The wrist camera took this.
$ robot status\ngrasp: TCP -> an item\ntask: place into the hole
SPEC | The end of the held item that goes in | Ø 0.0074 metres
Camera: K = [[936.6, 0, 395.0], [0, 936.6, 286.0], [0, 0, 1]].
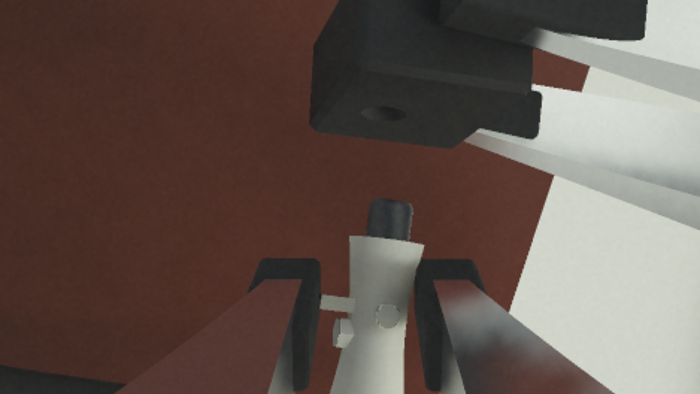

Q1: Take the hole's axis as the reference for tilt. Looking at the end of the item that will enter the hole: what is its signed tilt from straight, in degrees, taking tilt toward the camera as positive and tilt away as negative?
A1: 7°
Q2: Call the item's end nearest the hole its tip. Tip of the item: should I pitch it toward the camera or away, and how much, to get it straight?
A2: Away, 7°
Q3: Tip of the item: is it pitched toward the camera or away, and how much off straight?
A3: Toward, 7°
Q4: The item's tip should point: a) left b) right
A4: a
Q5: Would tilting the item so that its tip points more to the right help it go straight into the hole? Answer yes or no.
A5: no
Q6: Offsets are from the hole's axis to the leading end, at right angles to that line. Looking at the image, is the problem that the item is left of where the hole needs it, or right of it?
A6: It's right of it.
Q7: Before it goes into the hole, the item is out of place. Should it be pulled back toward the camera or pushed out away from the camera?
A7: Pulled back
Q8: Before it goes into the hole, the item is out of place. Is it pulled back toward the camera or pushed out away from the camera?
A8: Pushed out
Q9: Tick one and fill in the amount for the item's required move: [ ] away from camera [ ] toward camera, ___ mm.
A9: Toward camera, 2 mm
